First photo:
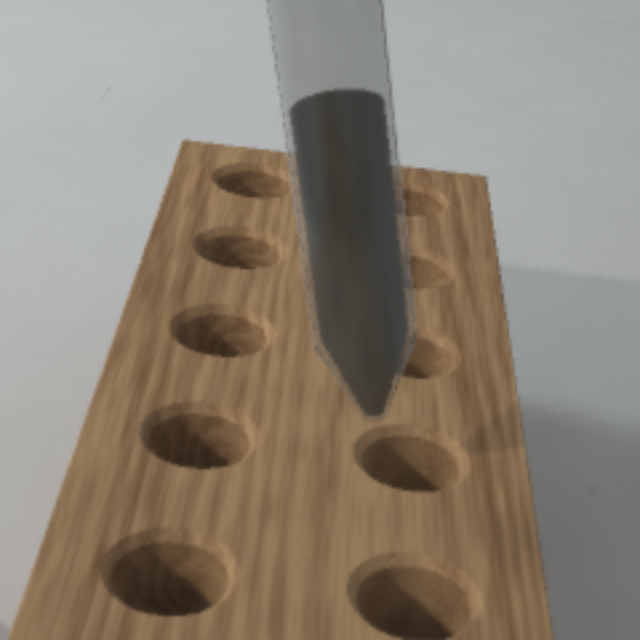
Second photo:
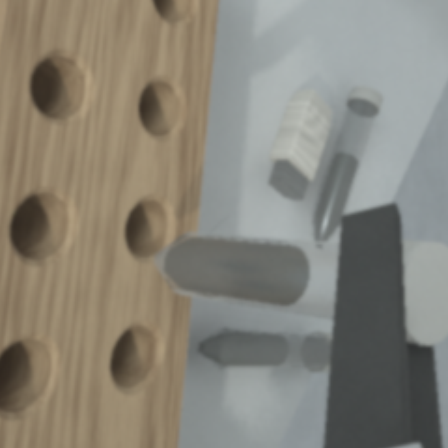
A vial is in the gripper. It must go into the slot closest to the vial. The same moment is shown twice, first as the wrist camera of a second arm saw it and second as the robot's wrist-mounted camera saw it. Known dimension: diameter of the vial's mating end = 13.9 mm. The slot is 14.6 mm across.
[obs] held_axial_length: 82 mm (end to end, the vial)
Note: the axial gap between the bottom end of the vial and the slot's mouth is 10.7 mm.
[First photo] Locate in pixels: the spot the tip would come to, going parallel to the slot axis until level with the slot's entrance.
(365, 479)
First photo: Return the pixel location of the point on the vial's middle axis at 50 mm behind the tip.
(332, 71)
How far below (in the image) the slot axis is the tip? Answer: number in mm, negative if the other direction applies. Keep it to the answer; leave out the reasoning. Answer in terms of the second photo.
7
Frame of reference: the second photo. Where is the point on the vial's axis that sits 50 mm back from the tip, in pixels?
(303, 277)
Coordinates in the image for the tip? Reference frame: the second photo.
(160, 259)
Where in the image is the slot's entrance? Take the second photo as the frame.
(151, 228)
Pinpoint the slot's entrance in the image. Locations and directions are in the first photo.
(412, 456)
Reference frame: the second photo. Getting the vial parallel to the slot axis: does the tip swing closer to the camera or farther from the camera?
closer
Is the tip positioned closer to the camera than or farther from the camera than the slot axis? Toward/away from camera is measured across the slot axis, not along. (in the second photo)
closer
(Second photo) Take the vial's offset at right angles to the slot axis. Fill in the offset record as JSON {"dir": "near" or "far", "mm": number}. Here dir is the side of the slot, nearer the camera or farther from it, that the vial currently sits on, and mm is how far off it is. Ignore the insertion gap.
{"dir": "near", "mm": 6}
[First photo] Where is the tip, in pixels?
(374, 415)
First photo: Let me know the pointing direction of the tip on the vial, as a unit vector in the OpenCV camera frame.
[0.09, 0.89, 0.44]
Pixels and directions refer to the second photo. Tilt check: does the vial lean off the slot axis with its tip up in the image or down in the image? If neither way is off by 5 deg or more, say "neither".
neither
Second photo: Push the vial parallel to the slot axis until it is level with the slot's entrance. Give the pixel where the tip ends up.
(127, 257)
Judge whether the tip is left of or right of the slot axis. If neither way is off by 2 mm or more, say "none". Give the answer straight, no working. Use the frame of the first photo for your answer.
left
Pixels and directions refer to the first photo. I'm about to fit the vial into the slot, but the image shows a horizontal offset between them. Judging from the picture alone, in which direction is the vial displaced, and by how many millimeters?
Left, 6 mm.
